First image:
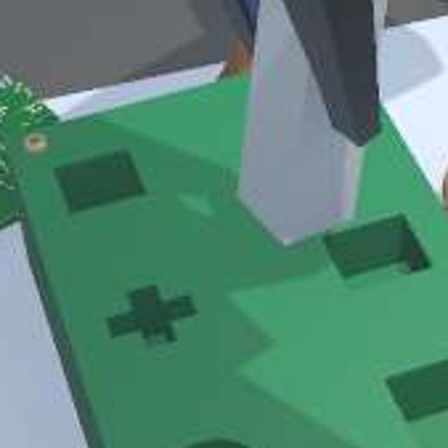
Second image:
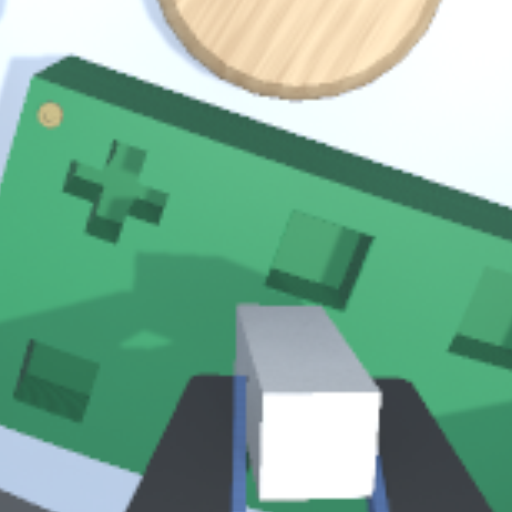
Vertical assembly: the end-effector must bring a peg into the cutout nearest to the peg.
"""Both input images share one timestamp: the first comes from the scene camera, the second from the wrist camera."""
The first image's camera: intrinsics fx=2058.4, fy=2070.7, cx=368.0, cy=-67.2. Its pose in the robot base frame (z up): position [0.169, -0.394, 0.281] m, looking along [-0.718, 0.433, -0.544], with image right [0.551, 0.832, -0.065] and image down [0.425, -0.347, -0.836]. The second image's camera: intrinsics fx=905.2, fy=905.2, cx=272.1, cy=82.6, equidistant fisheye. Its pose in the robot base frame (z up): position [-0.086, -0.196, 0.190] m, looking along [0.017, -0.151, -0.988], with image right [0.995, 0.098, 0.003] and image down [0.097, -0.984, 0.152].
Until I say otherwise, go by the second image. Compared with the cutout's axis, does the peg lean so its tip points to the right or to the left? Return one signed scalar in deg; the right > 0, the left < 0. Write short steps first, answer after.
Tip at (277, 345)
30 mm back along its center line: (300, 400)
If it were straight, that would be at (278, 431)
The difference has a component of 23.7 px to the right
At about 6.9 px/mm, that's 23.7 / 6.9 = 3.4 mm
Its rear end leans asin(3.4 / 30) = 7° that way, so its tip points to the left
Answer: -7

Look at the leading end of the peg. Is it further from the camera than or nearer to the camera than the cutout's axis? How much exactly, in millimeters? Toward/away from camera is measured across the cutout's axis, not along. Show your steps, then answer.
The second image: tip at (277, 345), cutout at (318, 262)
The first image: tip at (294, 209), cutout at (376, 250)
Let g be the gap along the axis, d the offset away from the second image's camera, and s the offset to the right in the second image
s ≈ -8.6 mm
In the second image it looks 13.4 mm out along the axis: 0.35 g + 0.94 d + 0.07 s = 13.4
In the first image it looks 8.2 mm out along the axis: 0.75 g - 0.43 d - 0.5 s = 8.2
Solving: g = 11.3 mm, d = 10.7 mm
Answer: Further, 10.7 mm

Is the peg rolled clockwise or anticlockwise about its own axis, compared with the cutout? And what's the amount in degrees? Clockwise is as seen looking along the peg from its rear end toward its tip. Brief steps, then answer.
Across its tip, its midline runs from (237, 344) to (316, 345)
Matched to the cutout, that would run from (239, 333) to (314, 355)
So it's rolled about 17° anticlockwise
Answer: Anticlockwise, 17 deg

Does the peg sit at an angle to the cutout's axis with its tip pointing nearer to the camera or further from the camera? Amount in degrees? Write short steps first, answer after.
Tip at (277, 345)
30 mm back along its center line: (300, 400)
If it were straight, that would be at (278, 431)
The difference has a component of 26.8 px nearer to the camera
At about 5.86 px/mm, that's 26.8 / 5.86 = 4.6 mm
Its rear end leans asin(4.6 / 30) = 9° that way, so its tip points further from the camera
Answer: Further, 9 deg

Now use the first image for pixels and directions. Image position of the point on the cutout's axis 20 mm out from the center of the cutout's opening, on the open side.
(369, 163)

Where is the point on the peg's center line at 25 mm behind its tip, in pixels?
(310, 95)

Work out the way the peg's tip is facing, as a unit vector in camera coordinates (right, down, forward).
[-0.13, 0.84, 0.52]

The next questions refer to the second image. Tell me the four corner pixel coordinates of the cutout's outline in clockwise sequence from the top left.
(293, 211), (373, 238), (343, 312), (264, 287)

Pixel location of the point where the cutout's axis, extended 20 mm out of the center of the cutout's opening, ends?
(325, 304)

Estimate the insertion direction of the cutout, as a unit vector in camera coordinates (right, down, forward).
[0.00, -0.15, 0.99]

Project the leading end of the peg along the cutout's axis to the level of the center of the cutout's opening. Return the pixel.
(276, 319)

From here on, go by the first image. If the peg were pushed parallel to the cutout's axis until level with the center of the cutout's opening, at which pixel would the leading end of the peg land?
(300, 258)
